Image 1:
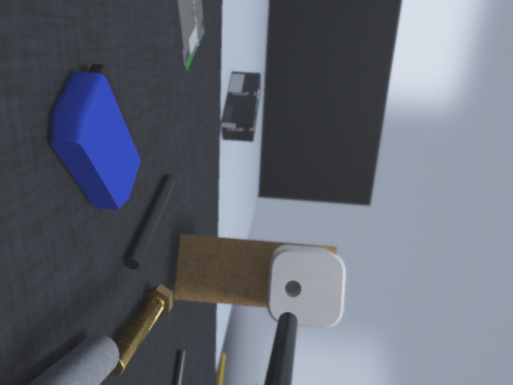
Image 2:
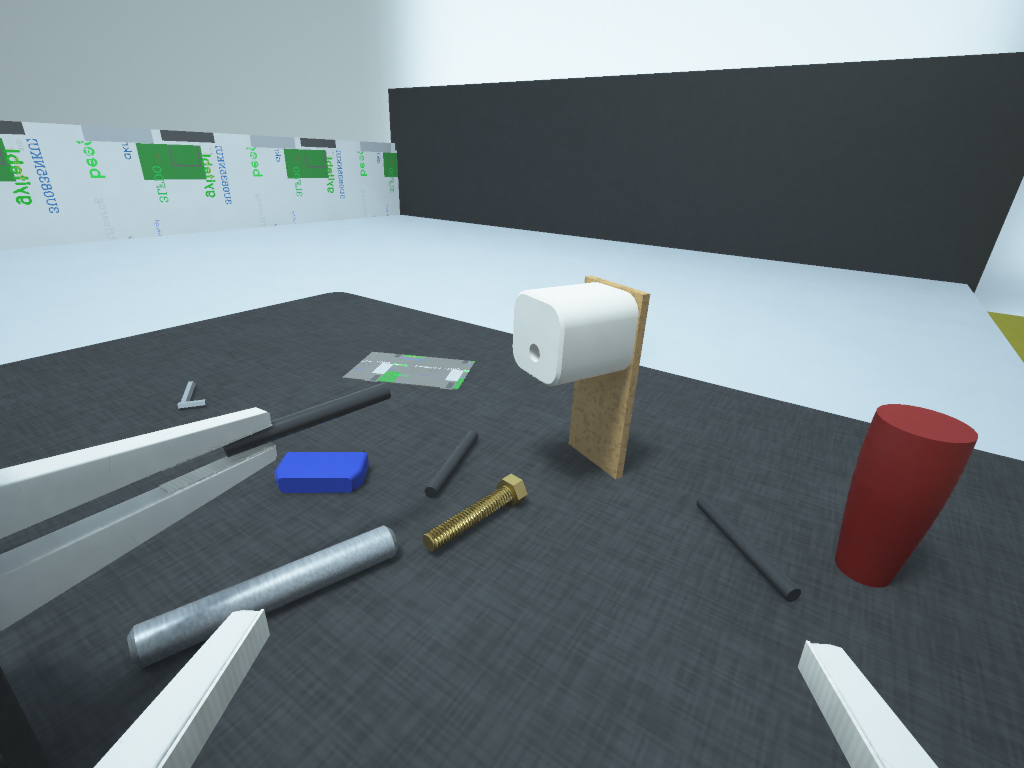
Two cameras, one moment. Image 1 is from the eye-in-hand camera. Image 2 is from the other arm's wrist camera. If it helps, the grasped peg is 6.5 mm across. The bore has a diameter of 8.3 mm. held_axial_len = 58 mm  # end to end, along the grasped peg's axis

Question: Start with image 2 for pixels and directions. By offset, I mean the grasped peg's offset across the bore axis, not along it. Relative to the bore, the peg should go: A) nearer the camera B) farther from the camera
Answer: A
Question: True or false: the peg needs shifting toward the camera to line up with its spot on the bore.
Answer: True
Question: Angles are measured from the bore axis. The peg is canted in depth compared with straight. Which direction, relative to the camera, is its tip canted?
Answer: Away from the camera
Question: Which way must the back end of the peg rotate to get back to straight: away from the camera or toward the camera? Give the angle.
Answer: Away from the camera, 7°
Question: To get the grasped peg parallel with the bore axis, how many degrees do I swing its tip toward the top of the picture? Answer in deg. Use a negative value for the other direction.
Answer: -8
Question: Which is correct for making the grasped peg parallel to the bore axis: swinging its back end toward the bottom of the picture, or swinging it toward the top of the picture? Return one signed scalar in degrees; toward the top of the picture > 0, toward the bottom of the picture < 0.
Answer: 8
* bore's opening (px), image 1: (293, 288)
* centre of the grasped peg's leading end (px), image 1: (288, 321)
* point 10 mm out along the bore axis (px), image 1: (293, 292)
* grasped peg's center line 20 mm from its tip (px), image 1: (283, 349)
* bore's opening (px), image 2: (534, 352)
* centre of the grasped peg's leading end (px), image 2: (386, 390)
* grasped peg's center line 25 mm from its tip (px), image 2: (323, 413)
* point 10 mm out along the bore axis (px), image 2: (515, 356)
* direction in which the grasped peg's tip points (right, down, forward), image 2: [0.76, -0.31, 0.57]
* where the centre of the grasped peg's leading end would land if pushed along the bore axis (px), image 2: (534, 361)
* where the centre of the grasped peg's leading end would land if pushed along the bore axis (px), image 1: (284, 288)
